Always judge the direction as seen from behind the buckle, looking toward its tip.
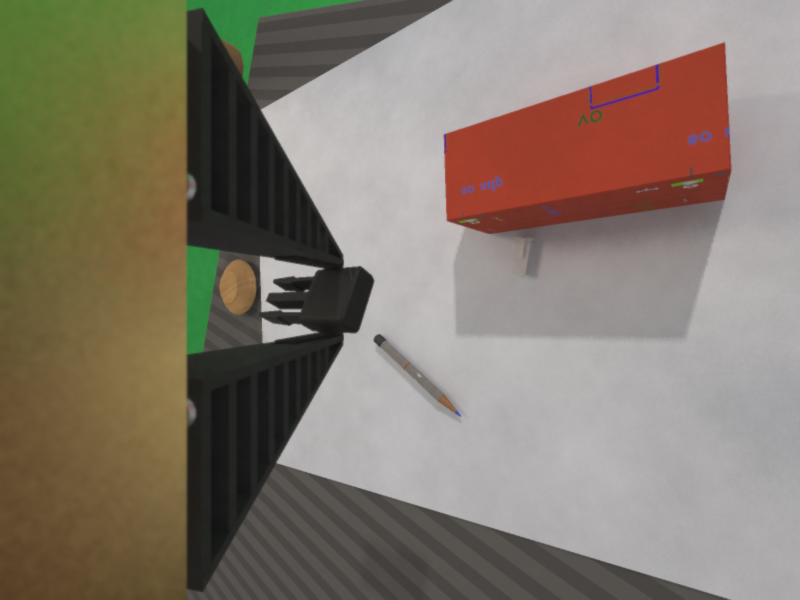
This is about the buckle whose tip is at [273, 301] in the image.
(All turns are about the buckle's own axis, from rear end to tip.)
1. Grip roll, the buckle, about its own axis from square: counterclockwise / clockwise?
clockwise
